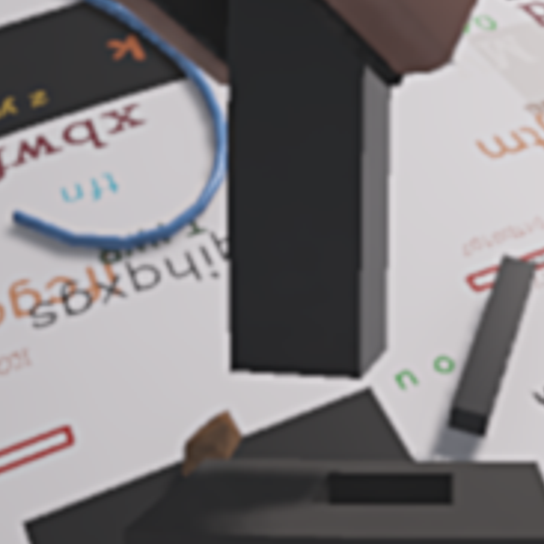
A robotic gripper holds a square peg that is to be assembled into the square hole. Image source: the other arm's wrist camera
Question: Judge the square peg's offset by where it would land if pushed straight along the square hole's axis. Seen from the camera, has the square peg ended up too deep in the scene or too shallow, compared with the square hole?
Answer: Too deep
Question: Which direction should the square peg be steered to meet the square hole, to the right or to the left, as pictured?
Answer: It should be steered to the right.
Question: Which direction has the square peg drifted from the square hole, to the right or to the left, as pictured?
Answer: It has drifted to the left.
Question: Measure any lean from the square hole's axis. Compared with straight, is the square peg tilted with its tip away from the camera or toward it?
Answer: It's tilted with its tip away from the camera.
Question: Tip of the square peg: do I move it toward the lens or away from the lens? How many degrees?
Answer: Toward the lens, 7.0°
